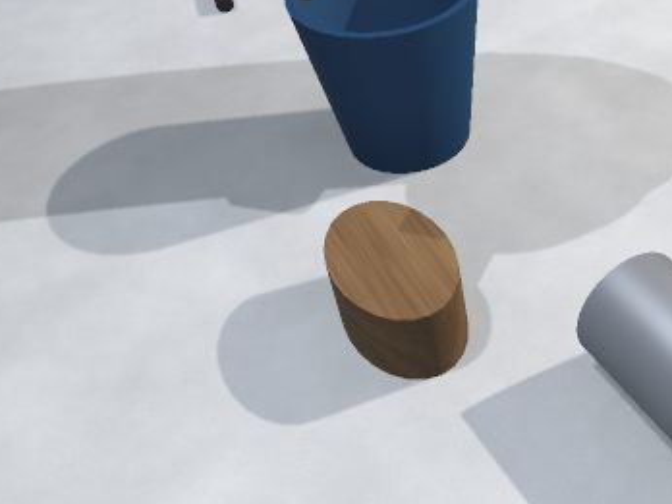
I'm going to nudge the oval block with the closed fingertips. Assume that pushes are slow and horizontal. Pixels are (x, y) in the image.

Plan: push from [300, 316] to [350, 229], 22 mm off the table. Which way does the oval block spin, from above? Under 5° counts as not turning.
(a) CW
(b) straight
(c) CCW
a

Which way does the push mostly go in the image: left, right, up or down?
up
